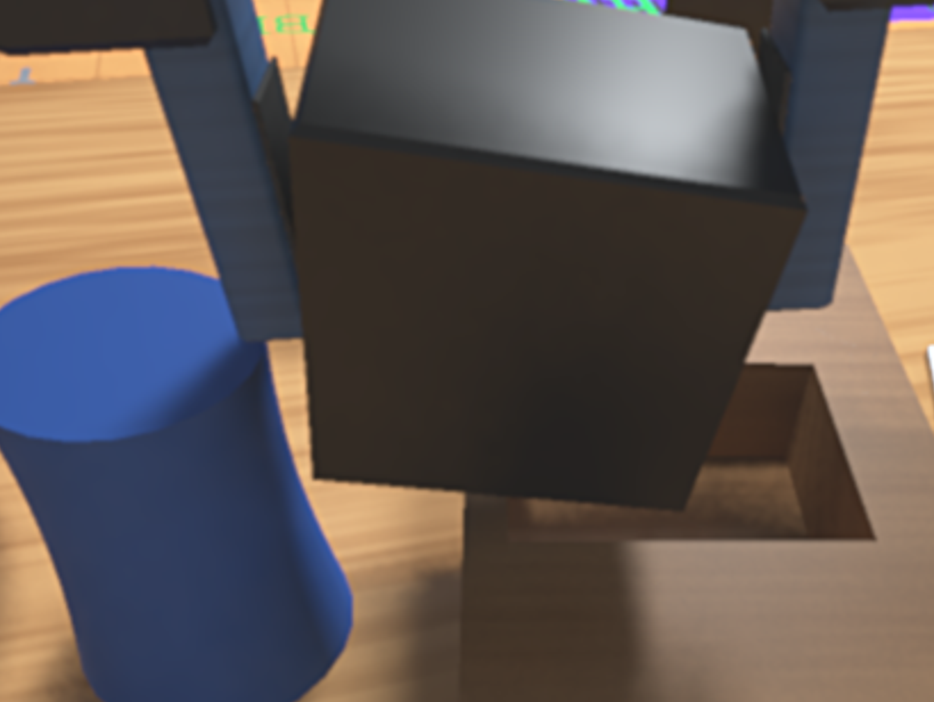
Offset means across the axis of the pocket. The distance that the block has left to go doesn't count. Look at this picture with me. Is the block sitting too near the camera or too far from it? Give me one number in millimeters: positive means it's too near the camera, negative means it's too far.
+10.1 mm

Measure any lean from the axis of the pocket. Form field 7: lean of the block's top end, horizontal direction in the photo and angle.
Right, 7°

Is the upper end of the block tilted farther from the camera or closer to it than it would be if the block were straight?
closer

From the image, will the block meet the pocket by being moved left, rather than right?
No

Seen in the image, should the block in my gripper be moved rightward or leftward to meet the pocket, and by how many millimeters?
Rightward, 22.6 mm
